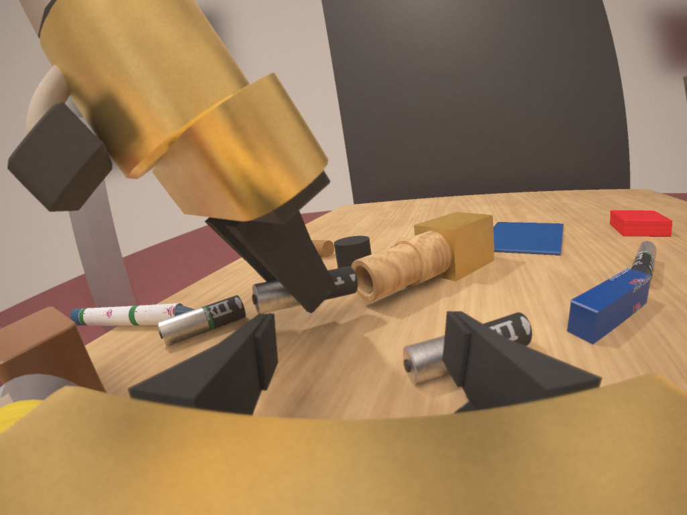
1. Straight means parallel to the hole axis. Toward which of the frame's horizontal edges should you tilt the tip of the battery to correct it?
Toward the top edge
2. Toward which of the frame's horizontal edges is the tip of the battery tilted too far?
Toward the bottom edge
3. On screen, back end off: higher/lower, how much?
Higher, 8°
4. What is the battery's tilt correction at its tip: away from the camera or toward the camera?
The tip needs 5° away from the camera.
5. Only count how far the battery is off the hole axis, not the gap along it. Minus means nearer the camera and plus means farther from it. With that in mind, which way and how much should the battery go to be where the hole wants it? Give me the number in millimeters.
+1.9 mm
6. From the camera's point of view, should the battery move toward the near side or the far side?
Toward the far side.
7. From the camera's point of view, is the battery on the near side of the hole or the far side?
The near side.
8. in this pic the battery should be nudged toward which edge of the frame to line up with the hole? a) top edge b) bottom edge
b
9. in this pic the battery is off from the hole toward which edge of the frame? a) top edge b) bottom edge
a
